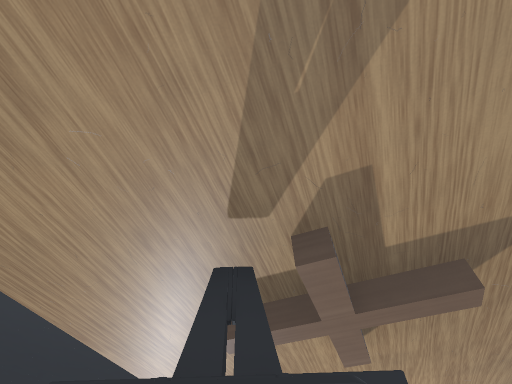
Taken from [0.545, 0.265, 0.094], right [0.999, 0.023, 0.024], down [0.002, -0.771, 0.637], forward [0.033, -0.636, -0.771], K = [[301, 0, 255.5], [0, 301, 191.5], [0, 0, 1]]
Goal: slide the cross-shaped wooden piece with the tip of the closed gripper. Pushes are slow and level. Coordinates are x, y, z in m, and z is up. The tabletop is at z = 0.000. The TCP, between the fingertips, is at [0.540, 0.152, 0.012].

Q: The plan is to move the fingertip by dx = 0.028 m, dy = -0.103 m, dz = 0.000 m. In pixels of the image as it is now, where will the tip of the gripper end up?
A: [279, 362]

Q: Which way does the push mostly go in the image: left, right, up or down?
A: down

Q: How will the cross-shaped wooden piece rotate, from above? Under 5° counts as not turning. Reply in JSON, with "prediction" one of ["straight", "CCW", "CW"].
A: {"prediction": "CCW"}

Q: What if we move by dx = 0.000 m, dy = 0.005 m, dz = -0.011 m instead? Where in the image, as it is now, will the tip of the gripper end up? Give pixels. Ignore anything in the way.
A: [234, 243]
